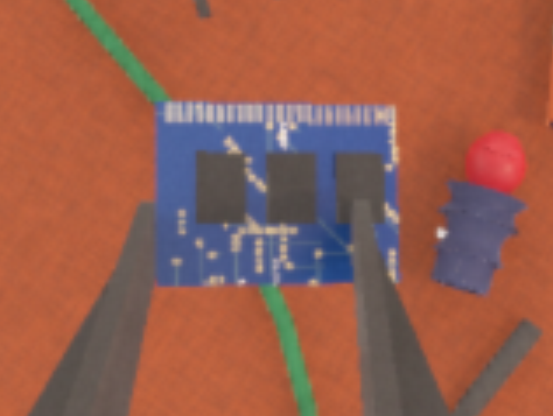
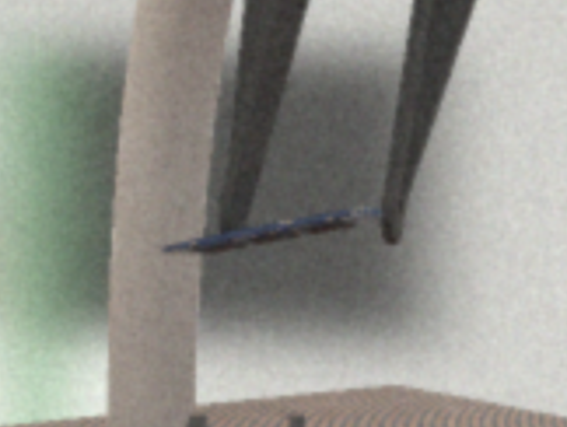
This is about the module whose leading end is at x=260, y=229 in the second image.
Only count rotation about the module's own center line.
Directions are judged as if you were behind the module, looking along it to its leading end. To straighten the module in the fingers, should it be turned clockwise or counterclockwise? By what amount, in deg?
counterclockwise, 12 degrees

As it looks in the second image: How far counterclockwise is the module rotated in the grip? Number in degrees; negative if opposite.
+12
